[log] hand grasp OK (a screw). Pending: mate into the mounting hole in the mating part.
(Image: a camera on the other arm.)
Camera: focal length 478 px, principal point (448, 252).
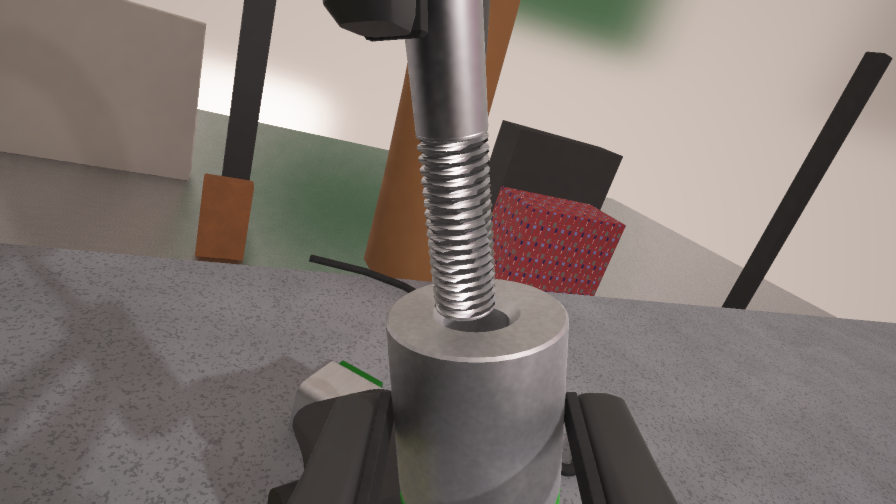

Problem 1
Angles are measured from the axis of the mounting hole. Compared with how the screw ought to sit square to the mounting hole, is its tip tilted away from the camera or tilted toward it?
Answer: Away from the camera

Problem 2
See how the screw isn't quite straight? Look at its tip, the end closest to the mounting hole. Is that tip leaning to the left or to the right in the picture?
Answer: Right

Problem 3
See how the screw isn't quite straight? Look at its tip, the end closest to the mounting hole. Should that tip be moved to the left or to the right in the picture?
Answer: Left

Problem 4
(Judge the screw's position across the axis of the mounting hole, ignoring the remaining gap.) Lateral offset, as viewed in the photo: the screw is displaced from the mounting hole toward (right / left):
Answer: Left

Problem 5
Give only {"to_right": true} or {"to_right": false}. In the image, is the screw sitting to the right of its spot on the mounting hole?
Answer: {"to_right": false}

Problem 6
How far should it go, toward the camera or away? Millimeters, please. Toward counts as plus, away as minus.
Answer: -3.9 mm

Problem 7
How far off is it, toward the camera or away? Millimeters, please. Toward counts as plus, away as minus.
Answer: +3.9 mm

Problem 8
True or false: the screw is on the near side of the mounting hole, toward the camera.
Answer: True
